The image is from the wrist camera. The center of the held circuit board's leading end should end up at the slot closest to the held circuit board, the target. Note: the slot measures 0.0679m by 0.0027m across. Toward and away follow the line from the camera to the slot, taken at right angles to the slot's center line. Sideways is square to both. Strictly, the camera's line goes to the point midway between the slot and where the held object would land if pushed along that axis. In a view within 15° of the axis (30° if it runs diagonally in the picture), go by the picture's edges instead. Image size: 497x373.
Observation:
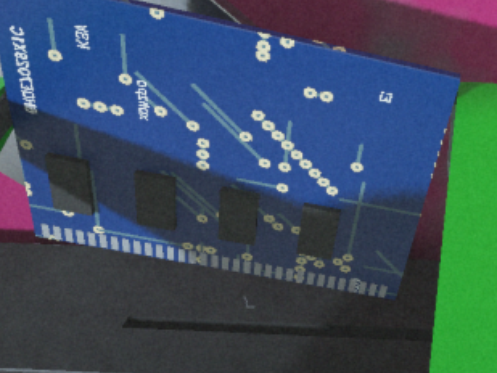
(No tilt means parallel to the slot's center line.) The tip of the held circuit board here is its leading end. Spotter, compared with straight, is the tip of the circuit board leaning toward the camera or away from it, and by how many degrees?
Away from the camera, 7.7°
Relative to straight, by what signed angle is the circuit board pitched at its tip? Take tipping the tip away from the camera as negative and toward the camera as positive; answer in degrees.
-7.7°
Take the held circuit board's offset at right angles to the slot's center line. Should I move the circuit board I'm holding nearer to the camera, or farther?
I should move it nearer.
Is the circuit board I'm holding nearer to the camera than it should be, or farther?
It's farther than it should be.
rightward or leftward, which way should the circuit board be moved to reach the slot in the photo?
rightward
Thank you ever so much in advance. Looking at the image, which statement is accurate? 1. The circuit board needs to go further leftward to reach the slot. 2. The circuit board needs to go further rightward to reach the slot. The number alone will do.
2
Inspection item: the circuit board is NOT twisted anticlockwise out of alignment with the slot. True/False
False
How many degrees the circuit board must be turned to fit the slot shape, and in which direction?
1.5° clockwise
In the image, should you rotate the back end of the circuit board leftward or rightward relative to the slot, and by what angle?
Leftward, 12.4°
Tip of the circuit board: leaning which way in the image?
Left
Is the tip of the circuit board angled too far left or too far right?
Too far left
